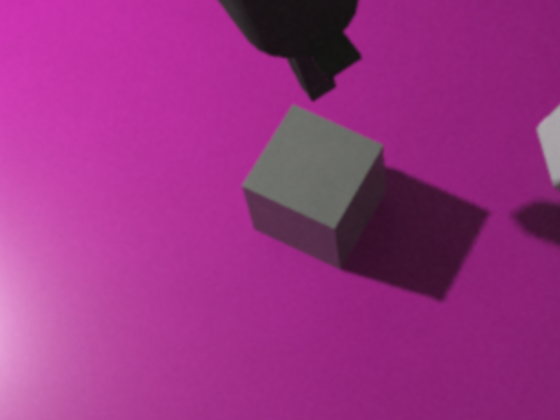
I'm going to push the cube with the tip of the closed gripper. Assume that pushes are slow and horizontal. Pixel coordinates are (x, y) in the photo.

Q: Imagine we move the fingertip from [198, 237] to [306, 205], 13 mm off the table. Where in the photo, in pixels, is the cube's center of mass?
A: [316, 188]

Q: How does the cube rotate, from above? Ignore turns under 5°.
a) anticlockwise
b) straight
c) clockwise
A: b
